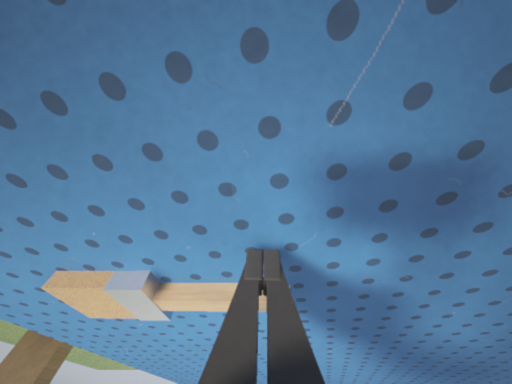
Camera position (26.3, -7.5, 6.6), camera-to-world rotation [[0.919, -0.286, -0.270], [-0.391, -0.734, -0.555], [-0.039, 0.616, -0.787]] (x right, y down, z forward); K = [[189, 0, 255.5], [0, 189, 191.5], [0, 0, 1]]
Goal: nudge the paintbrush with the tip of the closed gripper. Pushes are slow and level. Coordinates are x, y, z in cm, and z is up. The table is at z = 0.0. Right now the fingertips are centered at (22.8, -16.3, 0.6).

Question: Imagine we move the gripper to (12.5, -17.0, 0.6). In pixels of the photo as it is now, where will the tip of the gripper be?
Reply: (135, 290)

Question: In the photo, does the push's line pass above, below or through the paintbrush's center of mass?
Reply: Above it

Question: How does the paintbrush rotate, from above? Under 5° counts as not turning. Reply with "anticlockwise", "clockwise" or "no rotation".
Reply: anticlockwise

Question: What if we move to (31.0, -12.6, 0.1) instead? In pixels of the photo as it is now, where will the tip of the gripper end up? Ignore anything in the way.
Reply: (440, 145)
